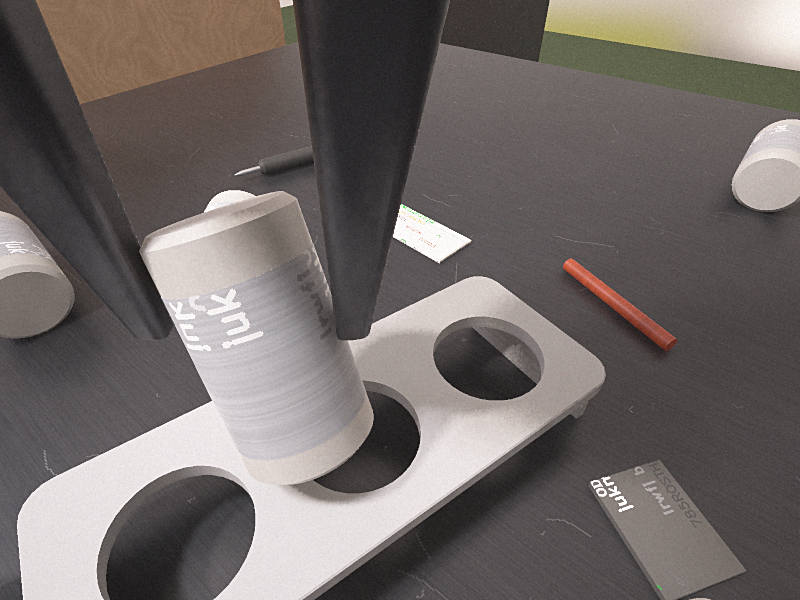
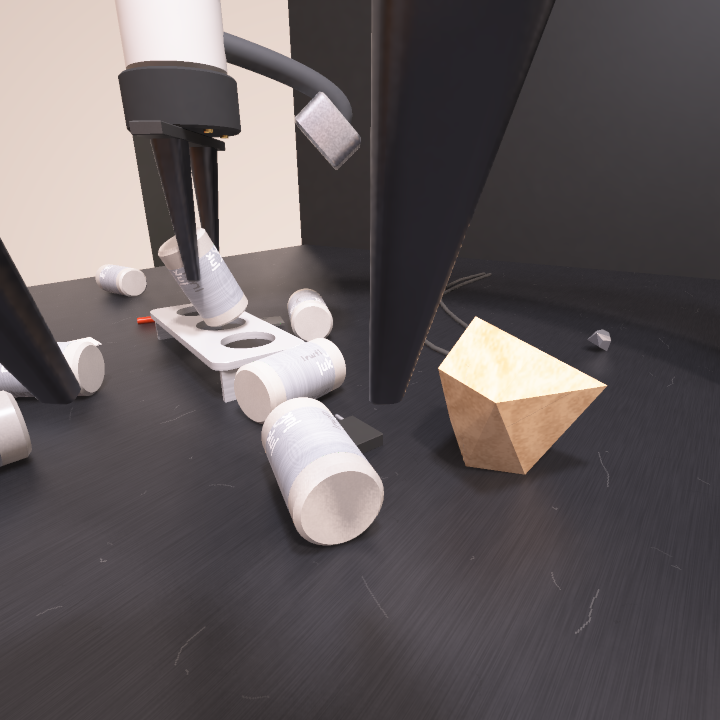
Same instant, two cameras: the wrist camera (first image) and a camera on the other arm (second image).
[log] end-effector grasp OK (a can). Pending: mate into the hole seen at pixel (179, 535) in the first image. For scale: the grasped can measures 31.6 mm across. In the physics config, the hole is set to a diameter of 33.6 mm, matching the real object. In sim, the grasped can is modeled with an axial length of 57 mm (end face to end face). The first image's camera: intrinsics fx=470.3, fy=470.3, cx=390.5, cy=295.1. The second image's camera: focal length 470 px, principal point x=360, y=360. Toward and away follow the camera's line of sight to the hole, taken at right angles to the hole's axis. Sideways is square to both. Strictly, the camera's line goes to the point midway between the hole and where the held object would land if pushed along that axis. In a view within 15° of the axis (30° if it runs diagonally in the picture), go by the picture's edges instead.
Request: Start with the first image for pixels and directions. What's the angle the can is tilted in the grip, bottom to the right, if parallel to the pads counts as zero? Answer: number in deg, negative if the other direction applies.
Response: +16
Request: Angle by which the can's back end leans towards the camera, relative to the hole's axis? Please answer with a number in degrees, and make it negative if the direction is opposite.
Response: -26
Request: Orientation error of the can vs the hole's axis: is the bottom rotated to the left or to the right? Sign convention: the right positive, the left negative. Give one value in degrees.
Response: +2
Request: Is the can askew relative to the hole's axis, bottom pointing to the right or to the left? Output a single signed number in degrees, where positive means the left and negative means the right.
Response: -2
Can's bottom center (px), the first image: x=312, y=441
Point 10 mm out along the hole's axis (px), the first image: x=164, y=516
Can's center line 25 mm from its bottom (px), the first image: x=275, y=350
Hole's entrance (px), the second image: x=248, y=339
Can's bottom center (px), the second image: x=228, y=313
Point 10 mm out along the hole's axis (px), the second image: x=246, y=324
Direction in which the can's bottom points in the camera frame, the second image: [0.36, 0.74, 0.58]
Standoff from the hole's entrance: 9.2 mm
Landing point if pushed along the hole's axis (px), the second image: x=229, y=327
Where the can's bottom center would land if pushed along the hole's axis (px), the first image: x=317, y=460
